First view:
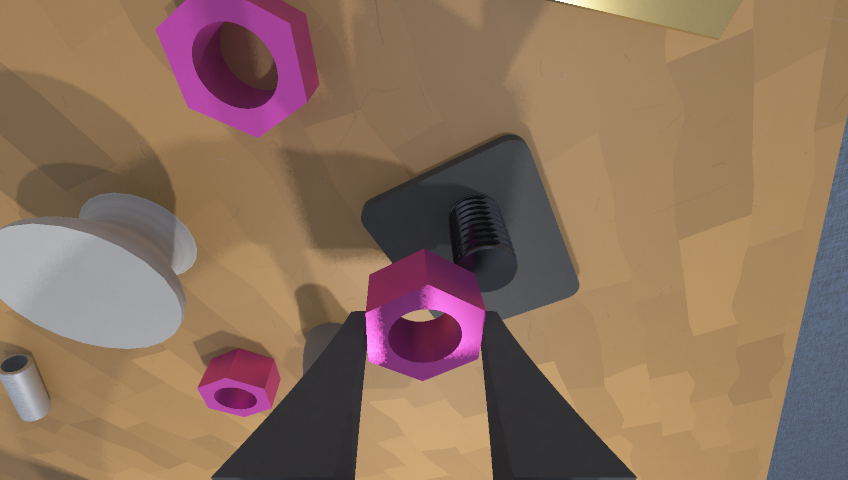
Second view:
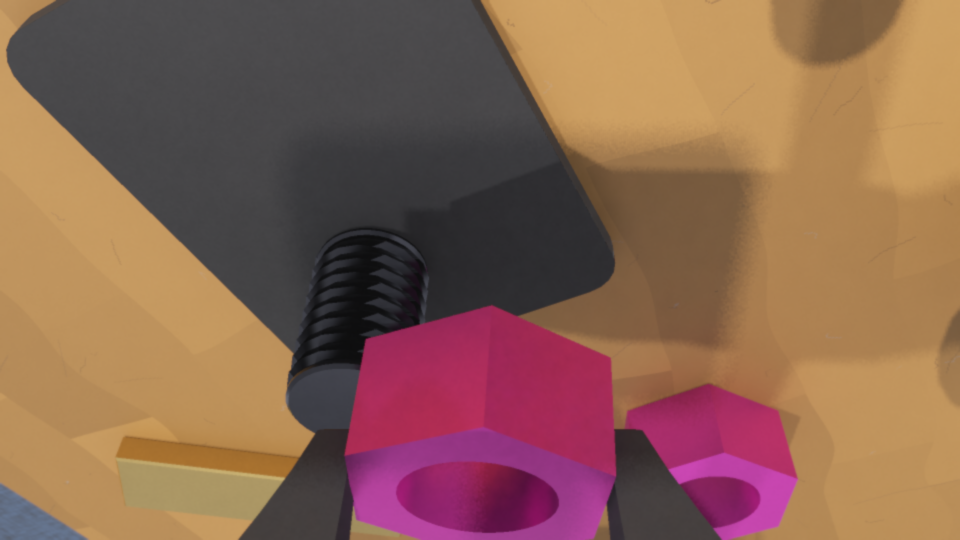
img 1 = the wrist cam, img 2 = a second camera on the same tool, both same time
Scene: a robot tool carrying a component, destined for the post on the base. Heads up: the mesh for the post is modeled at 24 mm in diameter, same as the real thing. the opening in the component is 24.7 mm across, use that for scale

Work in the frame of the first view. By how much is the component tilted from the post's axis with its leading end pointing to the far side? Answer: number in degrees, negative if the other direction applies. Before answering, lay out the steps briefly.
If it were straight, the component would be seen about 46° from end-on
It's seen about 40° from end-on
Its back end leans 46 - 40 = 6° to the near side, so its leading end points to the far side
Final answer: 6
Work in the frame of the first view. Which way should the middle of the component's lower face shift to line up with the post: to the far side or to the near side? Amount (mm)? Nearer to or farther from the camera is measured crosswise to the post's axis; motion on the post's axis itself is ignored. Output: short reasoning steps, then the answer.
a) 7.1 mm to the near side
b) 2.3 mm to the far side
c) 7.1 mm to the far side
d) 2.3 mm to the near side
The first view: leading end at [421, 297], post at [486, 271]
The second view: leading end at [485, 384], post at [349, 407]
Let g be the gap along the axis, d the offset away from the first view's camera, and s the offset to the right in the first view
s ≈ -25.3 mm
In the first view it looks 4.5 mm out along the axis: 0.69 g + 0.72 d + 0.09 s = 4.5
In the second view it looks -6.8 mm out along the axis: 0.81 g - 0.56 d + 0.19 s = -6.8
Solving: g = 2.4 mm, d = 7.1 mm
Final answer: a
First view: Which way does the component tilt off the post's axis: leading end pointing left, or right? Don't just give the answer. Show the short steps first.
Leading end at [421, 297]
20 mm back along its center line: [425, 336]
If it were straight, that would be at [422, 340]
The difference has a component of 3.4 px right
At about 2.97 px/mm, that's 3.4 / 2.97 = 1.1 mm
Its back end leans asin(1.1 / 20) = 3° that way, so its leading end points left
Final answer: left
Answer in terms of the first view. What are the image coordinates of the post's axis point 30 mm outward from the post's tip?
[501, 338]
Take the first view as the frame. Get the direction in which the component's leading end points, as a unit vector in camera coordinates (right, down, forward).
[-0.06, -0.52, 0.85]
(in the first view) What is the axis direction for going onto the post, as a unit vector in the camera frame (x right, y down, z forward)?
[-0.02, -0.61, 0.79]
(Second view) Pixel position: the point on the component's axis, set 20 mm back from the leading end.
[477, 497]
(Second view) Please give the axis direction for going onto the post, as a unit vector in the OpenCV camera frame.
[0.02, -0.69, 0.72]
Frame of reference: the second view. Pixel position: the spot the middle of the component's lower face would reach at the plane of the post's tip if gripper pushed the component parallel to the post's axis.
[485, 372]
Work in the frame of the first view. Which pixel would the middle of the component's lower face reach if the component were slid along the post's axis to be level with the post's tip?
[421, 292]
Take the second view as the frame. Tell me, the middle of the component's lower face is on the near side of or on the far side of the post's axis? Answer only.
near side
